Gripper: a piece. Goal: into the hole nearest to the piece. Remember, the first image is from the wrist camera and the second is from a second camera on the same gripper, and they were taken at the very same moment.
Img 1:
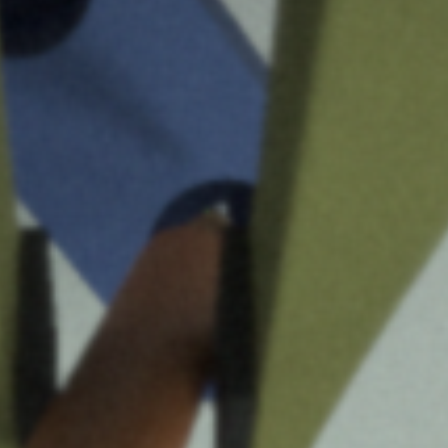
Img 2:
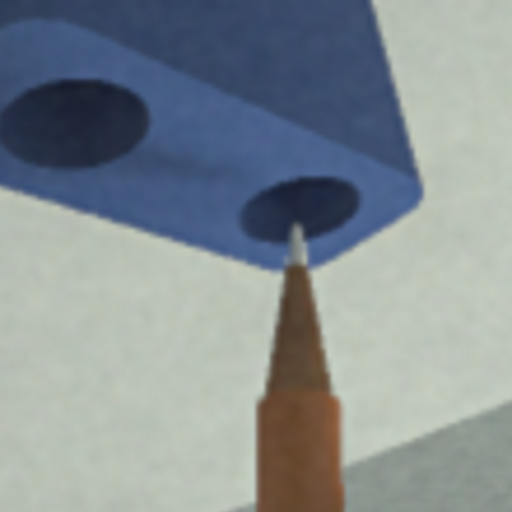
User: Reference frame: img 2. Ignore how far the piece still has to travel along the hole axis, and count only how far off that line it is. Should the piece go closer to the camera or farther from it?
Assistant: Farther

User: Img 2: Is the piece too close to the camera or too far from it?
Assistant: Too close

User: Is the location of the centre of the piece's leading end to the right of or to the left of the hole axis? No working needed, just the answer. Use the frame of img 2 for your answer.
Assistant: Left

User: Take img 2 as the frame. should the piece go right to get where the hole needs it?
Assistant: yes

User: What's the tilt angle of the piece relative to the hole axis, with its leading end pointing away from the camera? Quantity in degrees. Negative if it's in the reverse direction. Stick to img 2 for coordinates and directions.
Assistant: -1
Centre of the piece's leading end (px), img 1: [220, 208]
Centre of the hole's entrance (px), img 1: [223, 254]
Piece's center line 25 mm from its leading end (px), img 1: [184, 285]
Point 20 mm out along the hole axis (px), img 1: [235, 316]
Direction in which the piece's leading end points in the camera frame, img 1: [0.20, -0.44, 0.88]
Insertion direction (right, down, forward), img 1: [0.02, -0.44, 0.90]
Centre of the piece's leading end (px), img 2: [296, 226]
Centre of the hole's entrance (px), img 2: [299, 211]
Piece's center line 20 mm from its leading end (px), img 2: [298, 375]
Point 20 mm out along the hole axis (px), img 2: [329, 345]
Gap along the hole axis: 6 mm
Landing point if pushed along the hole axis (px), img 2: [287, 186]
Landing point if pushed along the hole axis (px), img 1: [217, 192]
